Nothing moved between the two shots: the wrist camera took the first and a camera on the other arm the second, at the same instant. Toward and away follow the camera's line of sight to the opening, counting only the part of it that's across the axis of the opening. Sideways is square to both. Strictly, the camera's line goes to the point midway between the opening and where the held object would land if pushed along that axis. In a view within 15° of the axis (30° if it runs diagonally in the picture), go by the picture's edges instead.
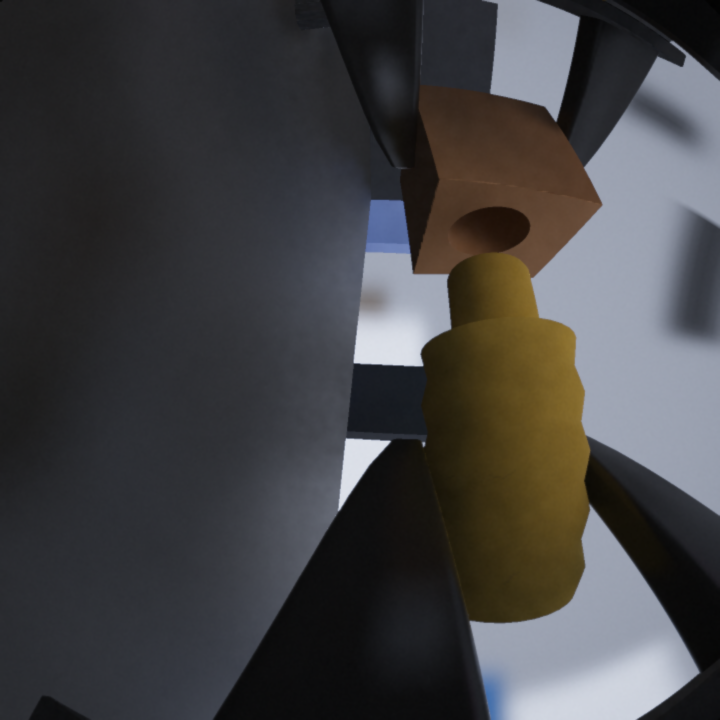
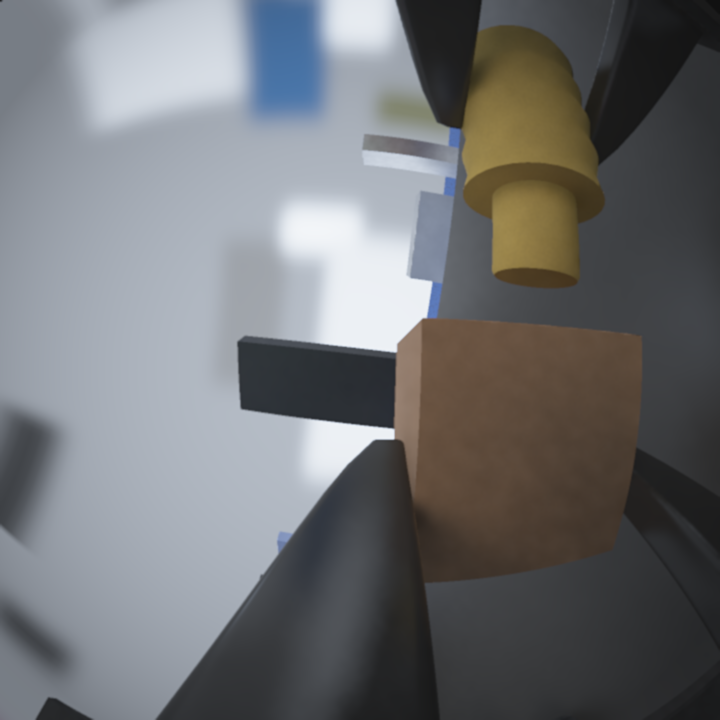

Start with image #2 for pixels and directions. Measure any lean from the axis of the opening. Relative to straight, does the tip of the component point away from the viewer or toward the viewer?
away

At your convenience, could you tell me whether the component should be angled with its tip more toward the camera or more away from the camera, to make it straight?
Toward

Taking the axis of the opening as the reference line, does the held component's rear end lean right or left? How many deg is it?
6° right

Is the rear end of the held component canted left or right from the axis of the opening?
Right

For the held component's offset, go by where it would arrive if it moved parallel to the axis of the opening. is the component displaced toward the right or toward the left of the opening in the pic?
toward the right

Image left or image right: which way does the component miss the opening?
Image right
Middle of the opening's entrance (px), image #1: [489, 233]
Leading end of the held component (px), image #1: [487, 277]
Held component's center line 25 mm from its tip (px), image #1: [499, 359]
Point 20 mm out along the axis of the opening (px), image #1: [502, 290]
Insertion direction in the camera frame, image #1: [-0.03, -0.98, 0.20]
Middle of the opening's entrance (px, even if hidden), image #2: [525, 338]
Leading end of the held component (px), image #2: [535, 279]
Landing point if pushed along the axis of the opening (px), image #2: [539, 338]
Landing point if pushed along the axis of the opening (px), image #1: [477, 232]

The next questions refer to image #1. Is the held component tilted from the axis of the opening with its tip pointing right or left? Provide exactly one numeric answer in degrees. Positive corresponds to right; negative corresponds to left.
1
